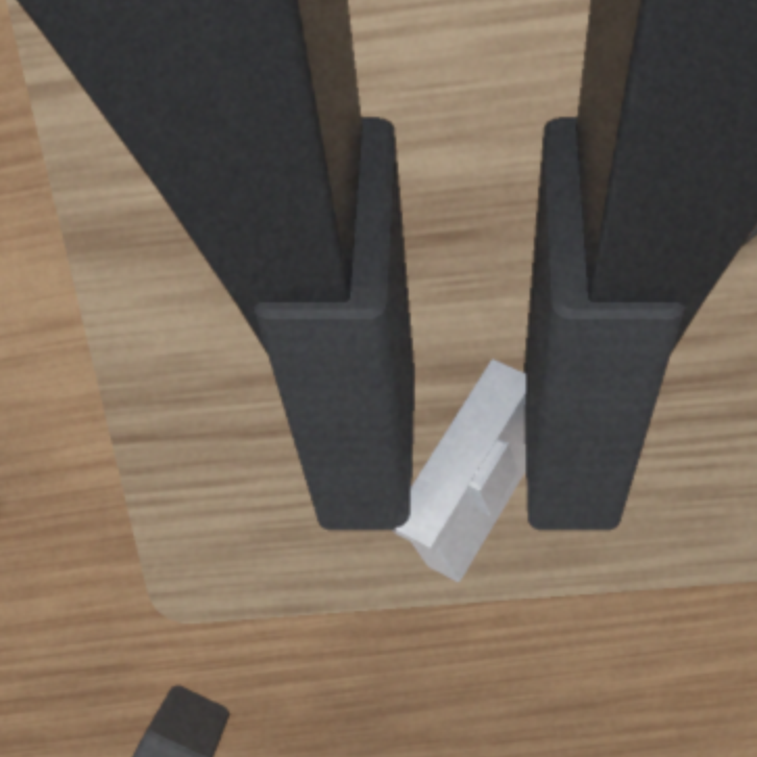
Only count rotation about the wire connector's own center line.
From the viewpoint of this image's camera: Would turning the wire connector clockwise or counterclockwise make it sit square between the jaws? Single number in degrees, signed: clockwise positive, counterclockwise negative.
-31
